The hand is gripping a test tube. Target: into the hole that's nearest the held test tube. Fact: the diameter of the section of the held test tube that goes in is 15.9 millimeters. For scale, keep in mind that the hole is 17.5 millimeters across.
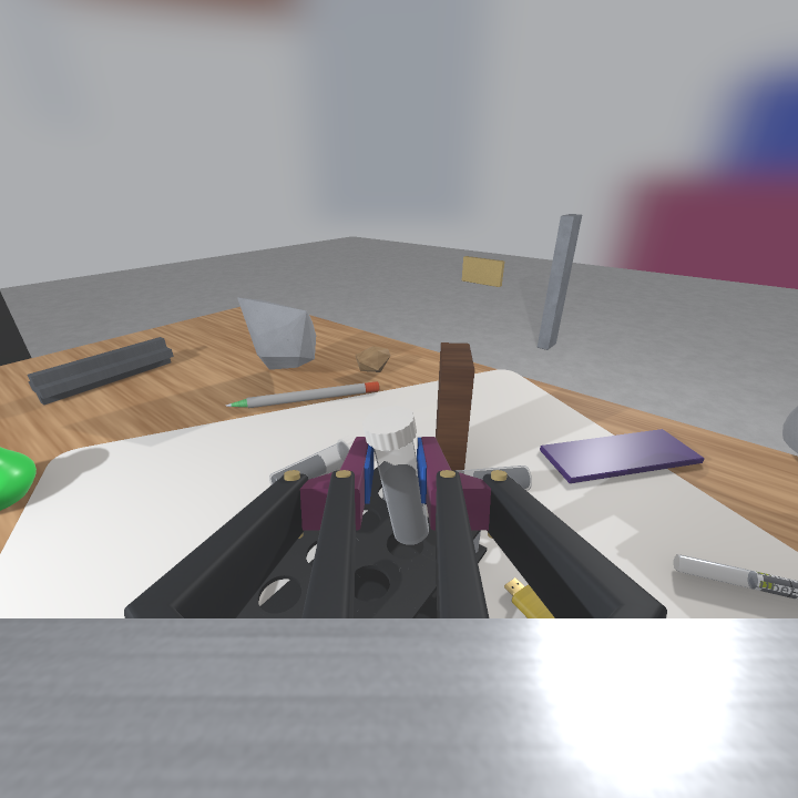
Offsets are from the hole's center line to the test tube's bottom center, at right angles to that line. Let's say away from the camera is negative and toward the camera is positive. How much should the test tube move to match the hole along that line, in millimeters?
-1.7 mm
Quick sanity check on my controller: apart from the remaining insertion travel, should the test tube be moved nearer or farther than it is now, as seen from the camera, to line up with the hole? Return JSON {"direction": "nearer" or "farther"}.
{"direction": "farther"}
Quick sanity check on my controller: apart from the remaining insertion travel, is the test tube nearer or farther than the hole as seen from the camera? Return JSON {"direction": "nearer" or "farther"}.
{"direction": "nearer"}
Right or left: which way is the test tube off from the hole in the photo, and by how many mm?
Right, 2.9 mm
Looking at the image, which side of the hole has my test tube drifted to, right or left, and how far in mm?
Right, 2.9 mm
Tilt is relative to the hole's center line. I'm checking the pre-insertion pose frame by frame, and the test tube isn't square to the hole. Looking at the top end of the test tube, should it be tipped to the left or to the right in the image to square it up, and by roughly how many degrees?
To the right, about 9.6°
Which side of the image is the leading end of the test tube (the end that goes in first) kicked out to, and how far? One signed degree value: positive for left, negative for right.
-9.6°
